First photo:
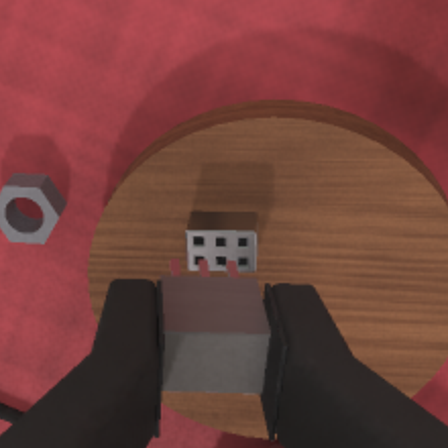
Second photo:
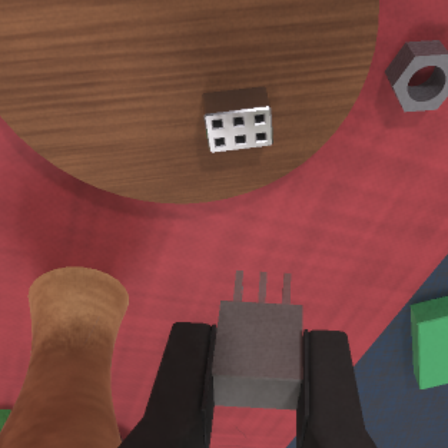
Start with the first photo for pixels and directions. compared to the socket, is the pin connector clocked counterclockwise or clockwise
clockwise
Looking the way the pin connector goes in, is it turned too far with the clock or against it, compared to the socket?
With it
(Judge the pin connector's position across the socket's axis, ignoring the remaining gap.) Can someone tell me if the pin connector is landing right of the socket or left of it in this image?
It's landing left of it.
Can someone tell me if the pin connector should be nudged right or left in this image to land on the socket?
It should be nudged right.
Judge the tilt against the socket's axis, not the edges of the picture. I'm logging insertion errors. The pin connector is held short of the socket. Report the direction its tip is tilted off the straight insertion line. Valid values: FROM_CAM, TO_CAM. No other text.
FROM_CAM
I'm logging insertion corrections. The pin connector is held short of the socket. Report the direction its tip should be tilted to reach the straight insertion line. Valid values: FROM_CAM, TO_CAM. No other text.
TO_CAM
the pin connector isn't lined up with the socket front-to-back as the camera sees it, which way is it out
forward, toward the camera
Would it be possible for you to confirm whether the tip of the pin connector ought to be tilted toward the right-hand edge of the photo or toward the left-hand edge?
It ought to be tilted toward the right-hand edge.
